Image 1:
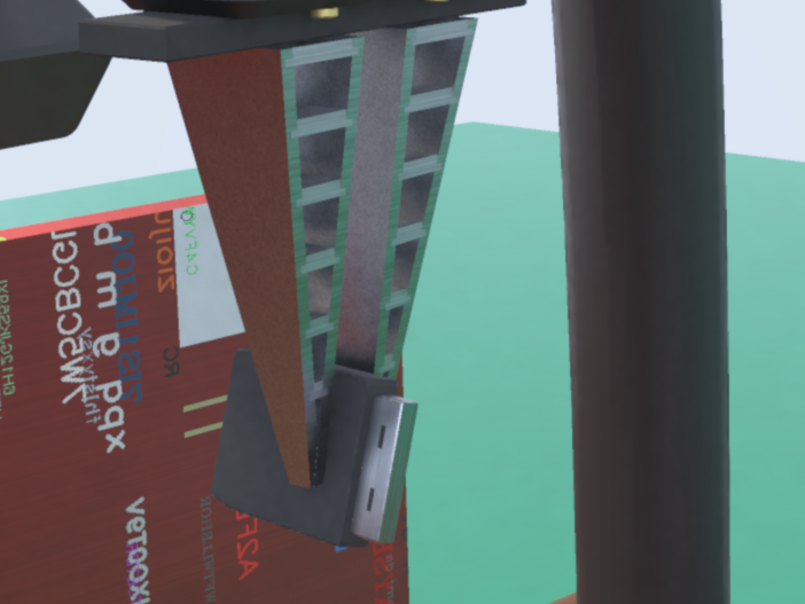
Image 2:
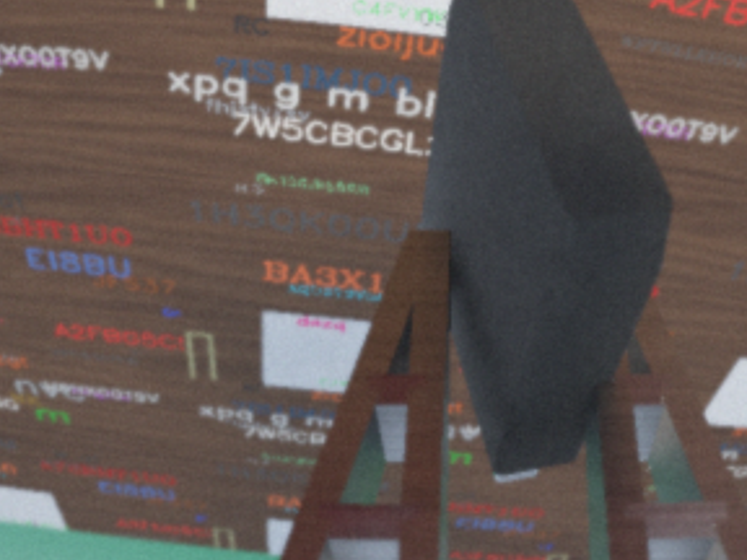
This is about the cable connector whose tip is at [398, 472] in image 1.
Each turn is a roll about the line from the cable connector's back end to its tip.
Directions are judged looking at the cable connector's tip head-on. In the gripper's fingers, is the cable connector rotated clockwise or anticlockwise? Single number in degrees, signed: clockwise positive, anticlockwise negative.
+15

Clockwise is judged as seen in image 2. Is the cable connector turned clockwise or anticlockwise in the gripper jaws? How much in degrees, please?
15° anticlockwise

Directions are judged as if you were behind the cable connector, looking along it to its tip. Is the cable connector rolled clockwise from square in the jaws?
no

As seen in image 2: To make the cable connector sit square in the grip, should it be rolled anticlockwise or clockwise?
clockwise
